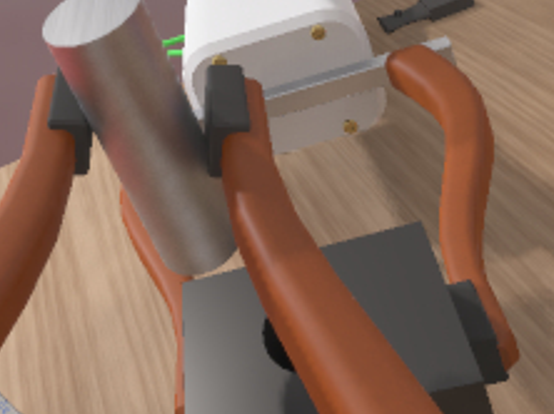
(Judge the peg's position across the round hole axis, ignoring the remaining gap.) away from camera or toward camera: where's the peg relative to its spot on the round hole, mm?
away from camera, 6 mm

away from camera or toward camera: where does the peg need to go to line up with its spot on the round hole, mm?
toward camera, 6 mm

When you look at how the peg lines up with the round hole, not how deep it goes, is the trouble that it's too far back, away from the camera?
Yes

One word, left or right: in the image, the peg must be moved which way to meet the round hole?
right

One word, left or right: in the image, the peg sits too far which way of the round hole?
left

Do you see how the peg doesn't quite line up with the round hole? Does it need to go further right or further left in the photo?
It needs to go further right.
